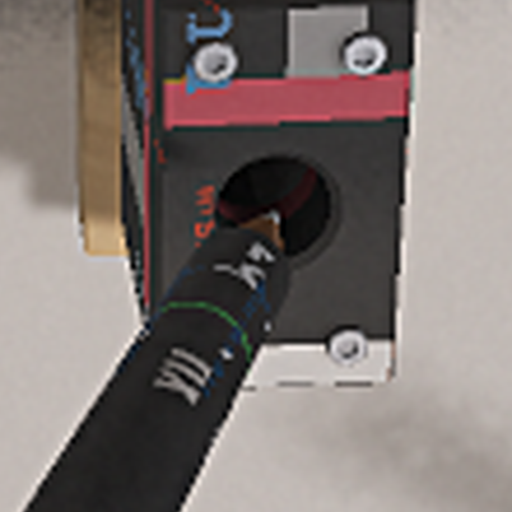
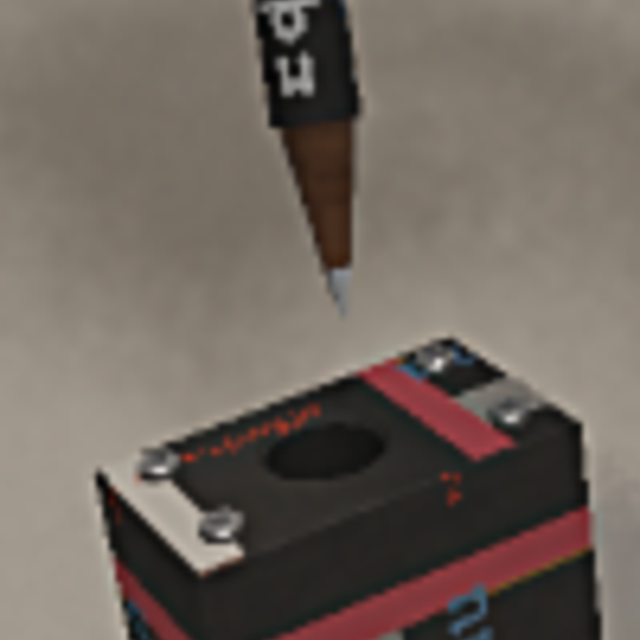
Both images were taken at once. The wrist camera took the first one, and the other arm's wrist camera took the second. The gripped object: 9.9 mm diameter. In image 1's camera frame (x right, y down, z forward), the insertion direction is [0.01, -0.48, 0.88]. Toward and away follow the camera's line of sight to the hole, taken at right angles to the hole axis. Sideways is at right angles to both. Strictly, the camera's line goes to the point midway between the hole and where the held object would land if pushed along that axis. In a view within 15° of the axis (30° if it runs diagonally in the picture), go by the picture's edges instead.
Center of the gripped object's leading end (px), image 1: (273, 216)
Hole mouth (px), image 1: (274, 214)
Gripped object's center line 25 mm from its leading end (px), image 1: (230, 290)
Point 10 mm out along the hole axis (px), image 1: (288, 253)
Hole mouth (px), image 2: (323, 444)
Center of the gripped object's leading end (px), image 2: (344, 316)
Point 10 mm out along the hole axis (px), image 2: (310, 362)
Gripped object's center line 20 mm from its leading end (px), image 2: (317, 130)
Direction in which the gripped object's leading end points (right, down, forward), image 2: [0.14, 0.99, 0.09]
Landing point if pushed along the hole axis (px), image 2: (359, 419)
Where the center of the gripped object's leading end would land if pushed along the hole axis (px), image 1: (255, 167)
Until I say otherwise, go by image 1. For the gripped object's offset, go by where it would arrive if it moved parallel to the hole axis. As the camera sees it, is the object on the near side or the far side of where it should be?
the near side
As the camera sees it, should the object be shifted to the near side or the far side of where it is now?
the far side
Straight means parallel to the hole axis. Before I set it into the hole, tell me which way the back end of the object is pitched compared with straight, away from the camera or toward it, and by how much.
Toward the camera by 14.1°
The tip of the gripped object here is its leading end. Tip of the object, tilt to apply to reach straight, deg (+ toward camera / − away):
14.1°
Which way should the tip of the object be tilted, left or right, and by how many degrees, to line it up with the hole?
Left, 13.6 degrees
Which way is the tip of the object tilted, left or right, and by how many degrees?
Right, 13.6 degrees
